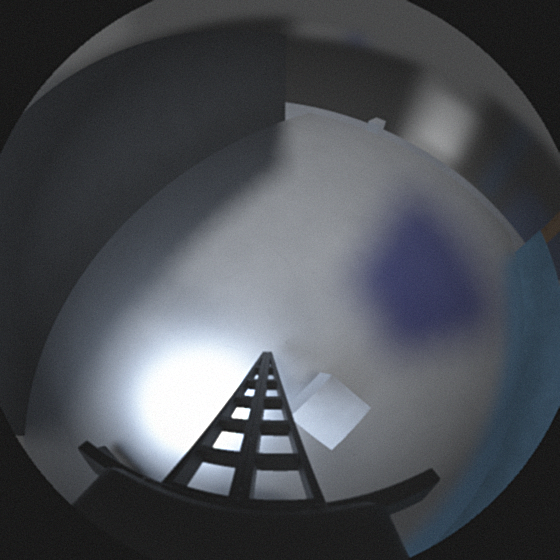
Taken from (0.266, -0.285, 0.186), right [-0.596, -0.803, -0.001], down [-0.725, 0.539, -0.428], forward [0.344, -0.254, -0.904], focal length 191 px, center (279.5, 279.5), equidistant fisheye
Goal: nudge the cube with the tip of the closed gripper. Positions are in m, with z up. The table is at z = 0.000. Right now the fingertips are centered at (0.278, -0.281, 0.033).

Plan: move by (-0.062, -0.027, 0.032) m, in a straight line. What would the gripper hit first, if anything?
Nothing
